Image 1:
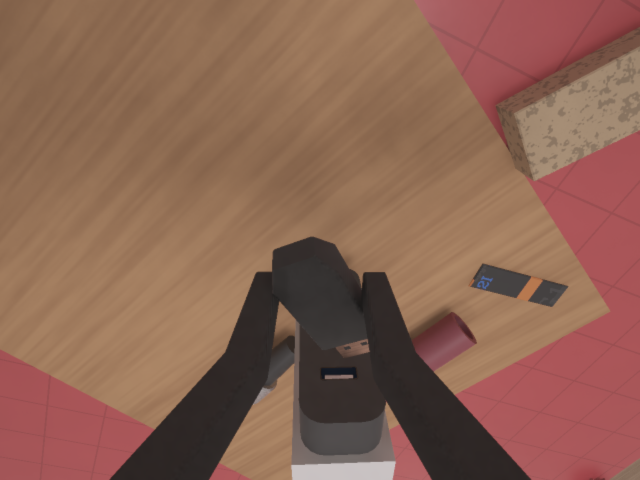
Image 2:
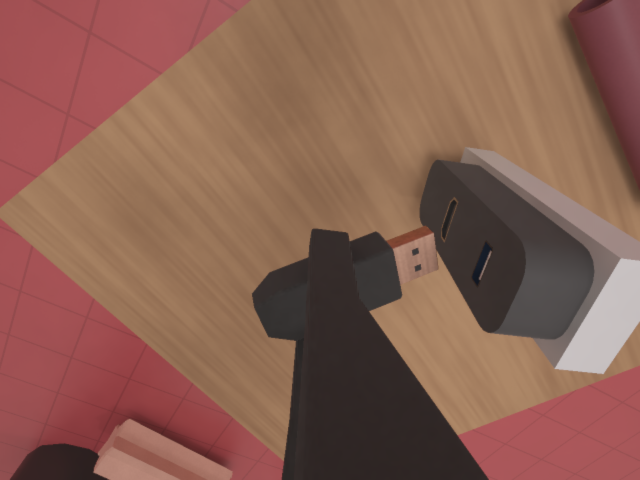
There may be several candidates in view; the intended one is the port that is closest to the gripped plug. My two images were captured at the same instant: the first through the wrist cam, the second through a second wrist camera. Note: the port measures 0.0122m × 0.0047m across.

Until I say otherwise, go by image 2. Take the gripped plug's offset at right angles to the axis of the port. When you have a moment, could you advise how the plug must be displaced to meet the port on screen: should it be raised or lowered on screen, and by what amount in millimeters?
Lowered, 2.8 mm
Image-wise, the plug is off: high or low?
High
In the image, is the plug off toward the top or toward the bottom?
Top
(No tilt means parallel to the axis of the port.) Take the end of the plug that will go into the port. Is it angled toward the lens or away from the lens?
Away from the lens
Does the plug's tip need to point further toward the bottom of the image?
Yes
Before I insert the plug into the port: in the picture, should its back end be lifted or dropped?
Lifted
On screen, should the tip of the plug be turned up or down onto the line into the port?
down
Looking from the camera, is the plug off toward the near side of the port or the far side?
Near side
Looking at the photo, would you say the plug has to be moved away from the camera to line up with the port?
Yes
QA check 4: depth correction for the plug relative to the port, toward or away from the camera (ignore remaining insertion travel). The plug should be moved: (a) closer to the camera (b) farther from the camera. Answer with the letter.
b
